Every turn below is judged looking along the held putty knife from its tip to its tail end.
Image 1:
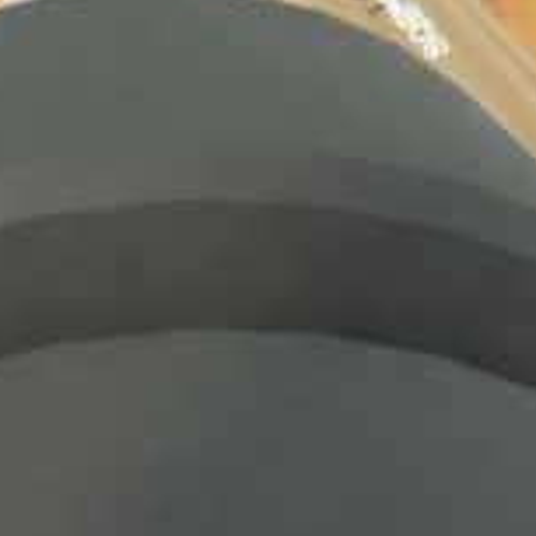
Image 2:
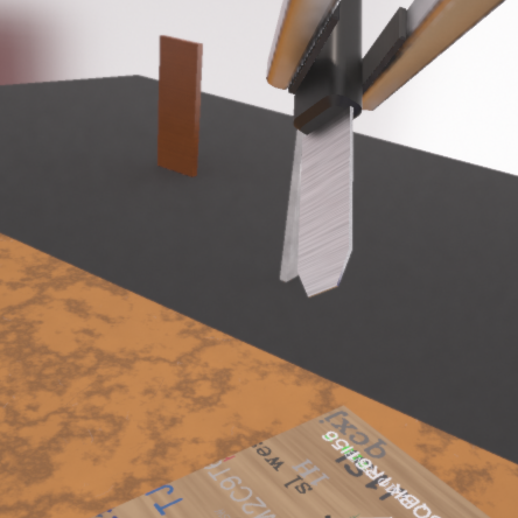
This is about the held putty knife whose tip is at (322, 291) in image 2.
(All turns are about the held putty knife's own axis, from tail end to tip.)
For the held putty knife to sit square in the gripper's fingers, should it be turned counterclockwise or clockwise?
Counterclockwise
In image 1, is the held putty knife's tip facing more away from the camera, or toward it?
Away
